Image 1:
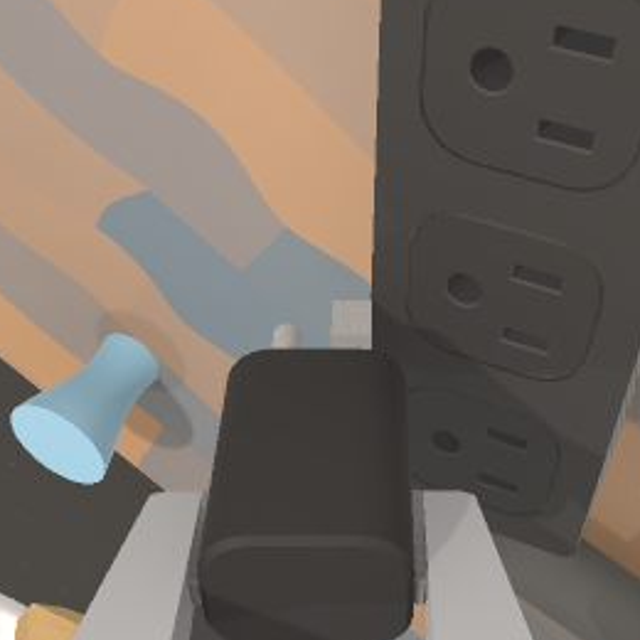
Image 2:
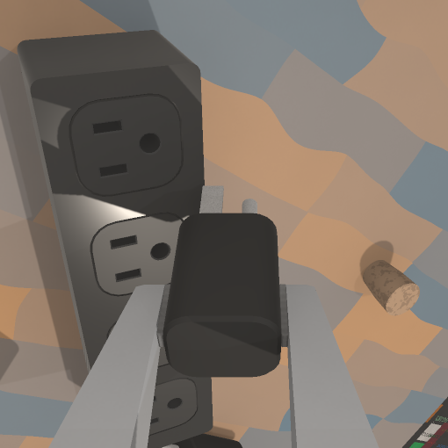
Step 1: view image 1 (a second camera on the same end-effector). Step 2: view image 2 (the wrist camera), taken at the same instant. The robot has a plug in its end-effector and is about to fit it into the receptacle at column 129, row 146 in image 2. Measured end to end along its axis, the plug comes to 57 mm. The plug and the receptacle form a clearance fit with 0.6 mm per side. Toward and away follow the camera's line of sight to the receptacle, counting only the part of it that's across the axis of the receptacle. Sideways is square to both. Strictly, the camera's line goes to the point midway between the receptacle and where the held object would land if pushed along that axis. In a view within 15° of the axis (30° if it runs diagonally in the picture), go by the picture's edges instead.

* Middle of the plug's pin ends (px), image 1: [322, 333]
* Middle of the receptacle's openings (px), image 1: [474, 453]
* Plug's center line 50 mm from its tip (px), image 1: [309, 557]
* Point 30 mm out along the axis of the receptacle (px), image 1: [412, 581]
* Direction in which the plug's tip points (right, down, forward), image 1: [0.00, -0.68, 0.73]
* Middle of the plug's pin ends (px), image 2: [230, 203]
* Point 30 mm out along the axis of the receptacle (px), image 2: [159, 196]
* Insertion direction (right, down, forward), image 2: [-0.40, -0.54, 0.74]
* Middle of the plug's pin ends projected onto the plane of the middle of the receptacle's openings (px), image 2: [226, 197]
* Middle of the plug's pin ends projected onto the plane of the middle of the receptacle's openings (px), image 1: [332, 318]

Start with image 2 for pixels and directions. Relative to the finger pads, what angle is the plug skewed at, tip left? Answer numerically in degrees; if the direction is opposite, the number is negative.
0

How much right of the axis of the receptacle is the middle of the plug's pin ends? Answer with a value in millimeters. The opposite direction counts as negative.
14.6

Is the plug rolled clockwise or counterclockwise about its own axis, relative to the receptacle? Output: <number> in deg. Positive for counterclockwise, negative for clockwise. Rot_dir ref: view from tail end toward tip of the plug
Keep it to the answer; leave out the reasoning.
3

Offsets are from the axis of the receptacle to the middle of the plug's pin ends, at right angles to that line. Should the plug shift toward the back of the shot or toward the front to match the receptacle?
Toward the front

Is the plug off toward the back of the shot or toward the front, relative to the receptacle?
Toward the back

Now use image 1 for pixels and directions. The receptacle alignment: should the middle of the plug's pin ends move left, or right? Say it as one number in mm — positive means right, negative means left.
33.7

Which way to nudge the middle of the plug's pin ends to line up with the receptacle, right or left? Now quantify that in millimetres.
Right, 33.7 mm

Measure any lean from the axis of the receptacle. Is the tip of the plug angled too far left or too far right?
Too far left

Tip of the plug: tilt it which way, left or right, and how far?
20° to the right
